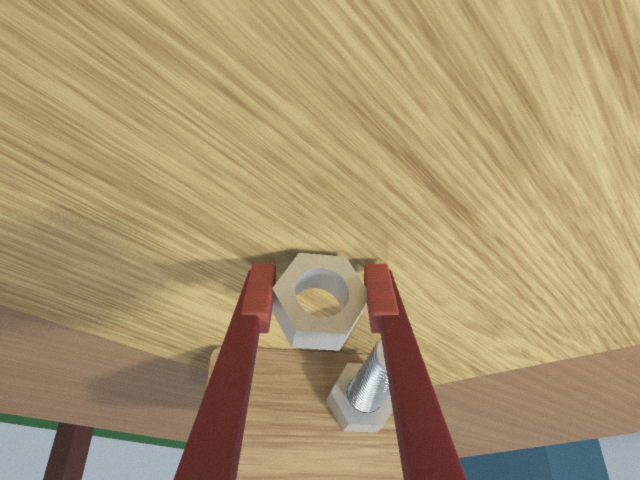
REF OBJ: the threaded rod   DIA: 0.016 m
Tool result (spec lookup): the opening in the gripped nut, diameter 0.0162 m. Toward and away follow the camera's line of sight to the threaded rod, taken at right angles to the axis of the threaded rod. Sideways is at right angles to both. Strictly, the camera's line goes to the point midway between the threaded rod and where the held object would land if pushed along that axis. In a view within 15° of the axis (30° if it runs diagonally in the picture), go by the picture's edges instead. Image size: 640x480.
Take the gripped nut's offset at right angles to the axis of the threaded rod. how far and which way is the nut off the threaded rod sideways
30 mm left
